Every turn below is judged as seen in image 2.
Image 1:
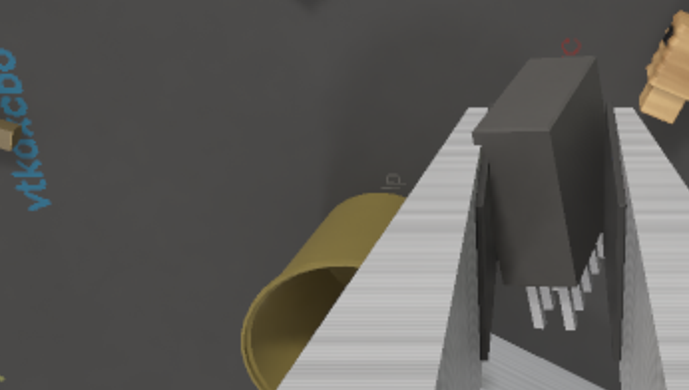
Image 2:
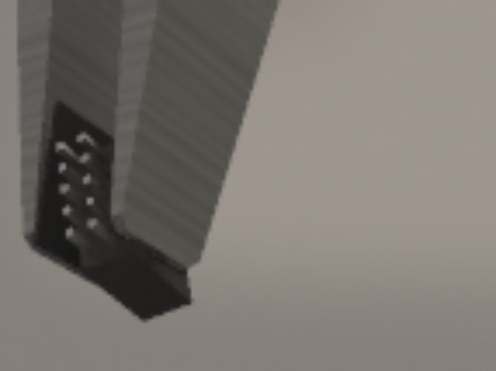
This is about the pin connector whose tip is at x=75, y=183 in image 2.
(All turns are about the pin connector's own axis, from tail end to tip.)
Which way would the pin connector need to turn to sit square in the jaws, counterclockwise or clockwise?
clockwise

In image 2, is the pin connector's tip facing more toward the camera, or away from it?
toward

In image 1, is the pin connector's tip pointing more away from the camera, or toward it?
away
